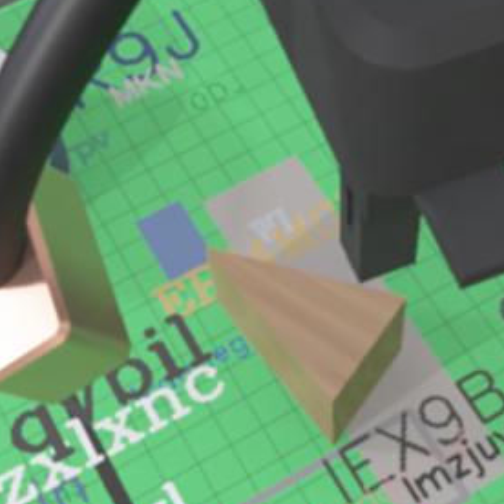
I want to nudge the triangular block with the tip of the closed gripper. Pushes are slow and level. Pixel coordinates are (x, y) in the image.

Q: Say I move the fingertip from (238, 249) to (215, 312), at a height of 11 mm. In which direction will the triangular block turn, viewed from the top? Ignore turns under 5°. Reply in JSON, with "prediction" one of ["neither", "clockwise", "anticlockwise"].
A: {"prediction": "anticlockwise"}

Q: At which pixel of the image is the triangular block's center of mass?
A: (314, 340)

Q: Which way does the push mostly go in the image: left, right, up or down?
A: down
